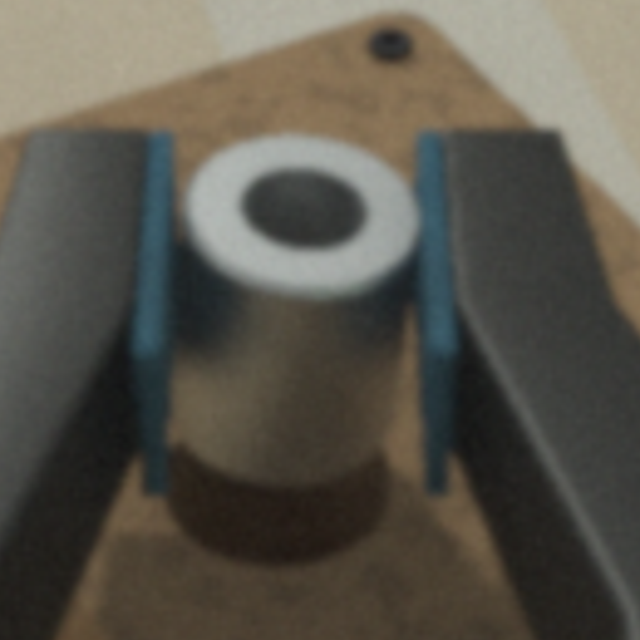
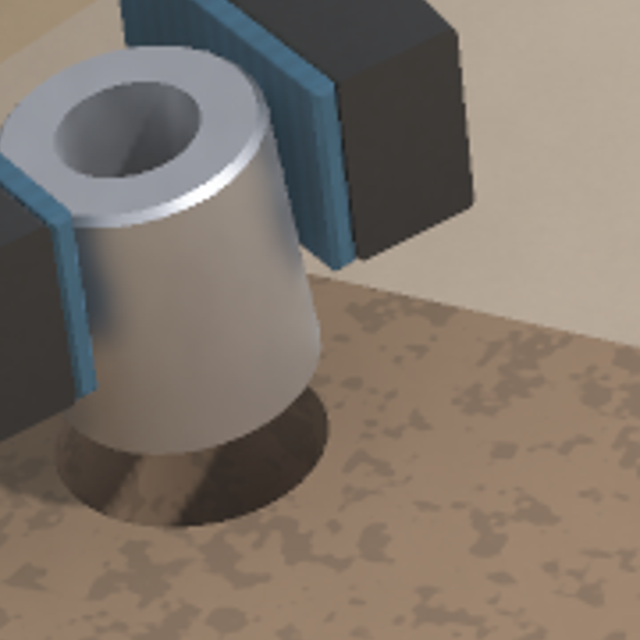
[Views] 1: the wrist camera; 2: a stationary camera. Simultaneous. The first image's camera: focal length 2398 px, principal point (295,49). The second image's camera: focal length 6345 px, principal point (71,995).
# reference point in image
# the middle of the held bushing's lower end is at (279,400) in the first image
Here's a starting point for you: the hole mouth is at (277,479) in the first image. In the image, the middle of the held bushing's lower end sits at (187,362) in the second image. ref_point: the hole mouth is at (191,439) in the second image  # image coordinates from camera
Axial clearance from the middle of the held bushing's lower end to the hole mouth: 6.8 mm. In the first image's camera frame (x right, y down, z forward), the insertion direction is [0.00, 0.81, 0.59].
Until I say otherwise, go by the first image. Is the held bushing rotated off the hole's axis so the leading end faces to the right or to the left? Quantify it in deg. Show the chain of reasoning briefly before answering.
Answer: Leading end at (279,400)
10 mm back along its center line: (292,297)
If it were straight, that would be at (279,296)
The difference has a component of 13.5 px to the right
At about 14.41 px/mm, that's 13.5 / 14.41 = 0.9 mm
Its upper end leans asin(0.9 / 10) = 5° that way, so its leading end points to the left
Answer: left, 5°
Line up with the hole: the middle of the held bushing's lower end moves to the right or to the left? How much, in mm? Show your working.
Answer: Leading end at (279,400), hole at (277,479)
Gap along the axis ≈ 6.8 mm
Pushed straight in, it lands at (280,467)
Its miss has a component of 2.7 px to the right
Scale that way ≈ 13.64 px/mm
Offset = 2.7 / 13.64 = 0.2 mm
Answer: left, 0.2 mm
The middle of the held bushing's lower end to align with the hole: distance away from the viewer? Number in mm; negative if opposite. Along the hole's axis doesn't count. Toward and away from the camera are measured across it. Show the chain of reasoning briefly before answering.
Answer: The first image: leading end at (279,400), hole at (277,479)
The second image: leading end at (187,362), hole at (191,439)
Let g be the gap along the axis, d the offset away from the first image's camera, and s the offset to the right in the first image
s ≈ 0.2 mm
In the first image it looks 5.6 mm out along the axis: 0.69 g + 0.72 d = 5.6
In the second image it looks 4.6 mm out along the axis: 0.79 g - 0.54 d - 0.3 s = 4.6
Solving: g = 6.8 mm, d = 1.3 mm
Answer: -1.3
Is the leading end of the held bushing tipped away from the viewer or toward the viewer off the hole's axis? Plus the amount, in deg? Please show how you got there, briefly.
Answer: Leading end at (279,400)
10 mm back along its center line: (292,297)
If it were straight, that would be at (279,296)
The difference has a component of 0.8 px toward the viewer
At about 9.7 px/mm, that's 0.8 / 9.7 = 0.1 mm
Its upper end leans asin(0.1 / 10) = 1° that way, so its leading end points away from the viewer
Answer: away, 1°
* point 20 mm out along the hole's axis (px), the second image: (153,175)
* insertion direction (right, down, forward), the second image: [0.12, 0.72, 0.68]
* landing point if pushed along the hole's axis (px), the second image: (199,450)
